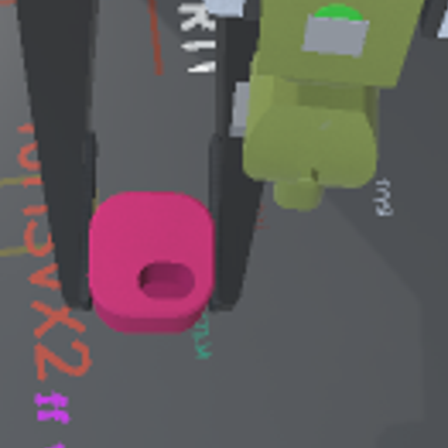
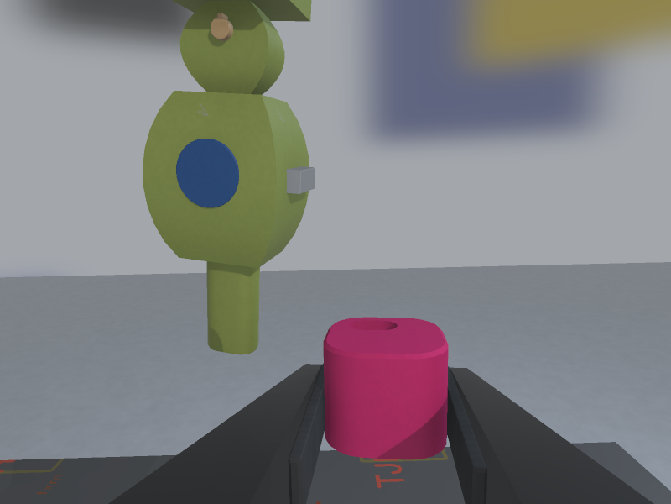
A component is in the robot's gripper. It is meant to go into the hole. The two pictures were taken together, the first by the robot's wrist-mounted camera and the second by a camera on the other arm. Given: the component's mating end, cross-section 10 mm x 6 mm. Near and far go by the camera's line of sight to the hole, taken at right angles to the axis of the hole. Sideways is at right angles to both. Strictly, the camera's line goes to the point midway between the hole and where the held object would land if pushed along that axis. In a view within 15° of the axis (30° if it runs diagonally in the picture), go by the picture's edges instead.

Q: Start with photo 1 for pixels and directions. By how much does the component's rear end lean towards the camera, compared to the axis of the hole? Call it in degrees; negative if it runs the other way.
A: -5
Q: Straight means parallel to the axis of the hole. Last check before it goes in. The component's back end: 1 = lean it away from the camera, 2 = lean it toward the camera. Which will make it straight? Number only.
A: 2
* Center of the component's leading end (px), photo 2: (233, 346)
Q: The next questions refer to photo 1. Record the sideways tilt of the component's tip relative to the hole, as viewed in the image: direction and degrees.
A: Right, 8°
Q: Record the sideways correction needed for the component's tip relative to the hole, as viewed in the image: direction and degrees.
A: Left, 8°
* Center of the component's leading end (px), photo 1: (297, 196)
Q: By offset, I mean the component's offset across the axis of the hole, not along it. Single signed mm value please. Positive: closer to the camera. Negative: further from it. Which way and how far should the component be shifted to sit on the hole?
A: 26.6
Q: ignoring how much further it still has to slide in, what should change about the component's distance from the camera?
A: make it closer
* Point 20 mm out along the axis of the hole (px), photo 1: (170, 255)
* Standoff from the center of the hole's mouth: 0.8 mm
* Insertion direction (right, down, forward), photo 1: [-0.18, 0.19, 0.96]
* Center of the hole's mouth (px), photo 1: (166, 280)
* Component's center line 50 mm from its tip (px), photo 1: (322, 62)
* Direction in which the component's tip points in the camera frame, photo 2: [-0.06, 0.96, 0.26]
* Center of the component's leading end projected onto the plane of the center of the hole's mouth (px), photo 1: (296, 197)
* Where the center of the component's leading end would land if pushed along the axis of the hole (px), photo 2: (233, 349)
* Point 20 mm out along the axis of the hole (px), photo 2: (371, 238)
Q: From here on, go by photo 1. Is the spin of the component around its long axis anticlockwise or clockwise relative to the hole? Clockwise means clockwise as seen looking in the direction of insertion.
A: Clockwise
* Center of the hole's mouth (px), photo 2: (372, 325)
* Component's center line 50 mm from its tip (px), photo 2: (233, 71)
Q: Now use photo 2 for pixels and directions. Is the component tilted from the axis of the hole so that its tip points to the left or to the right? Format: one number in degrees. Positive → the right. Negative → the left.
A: -4
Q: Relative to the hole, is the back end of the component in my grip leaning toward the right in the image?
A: Yes
